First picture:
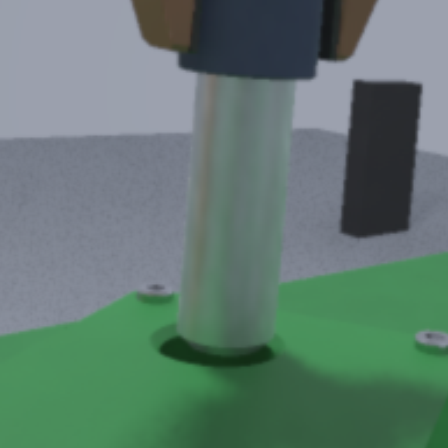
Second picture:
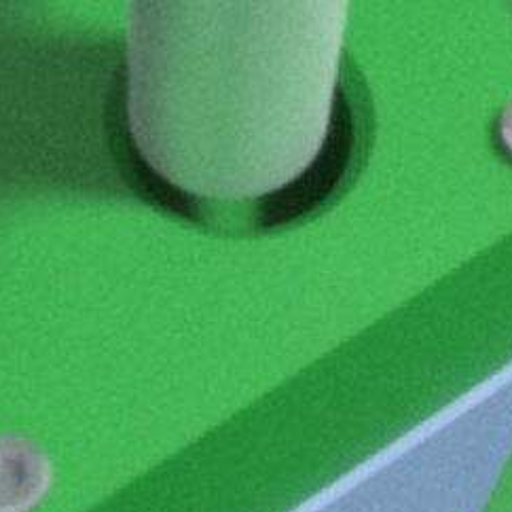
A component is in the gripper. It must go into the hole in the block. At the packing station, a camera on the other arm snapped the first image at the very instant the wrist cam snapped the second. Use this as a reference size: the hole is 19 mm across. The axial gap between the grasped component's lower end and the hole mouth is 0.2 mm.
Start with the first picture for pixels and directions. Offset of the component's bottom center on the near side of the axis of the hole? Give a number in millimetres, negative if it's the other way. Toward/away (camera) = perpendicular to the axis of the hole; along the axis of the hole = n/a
0
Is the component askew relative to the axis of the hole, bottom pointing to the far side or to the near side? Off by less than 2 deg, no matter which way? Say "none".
none
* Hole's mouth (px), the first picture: [217, 341]
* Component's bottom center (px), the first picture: [225, 342]
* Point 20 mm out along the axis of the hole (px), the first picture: [227, 222]
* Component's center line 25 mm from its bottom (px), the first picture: [237, 191]
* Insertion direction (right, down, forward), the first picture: [-0.09, 0.99, 0.08]
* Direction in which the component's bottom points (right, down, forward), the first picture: [-0.09, 0.99, 0.08]
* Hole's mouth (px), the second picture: [239, 118]
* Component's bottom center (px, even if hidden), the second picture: [227, 124]
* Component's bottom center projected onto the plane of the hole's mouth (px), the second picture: [227, 125]
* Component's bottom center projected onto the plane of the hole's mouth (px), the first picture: [224, 343]
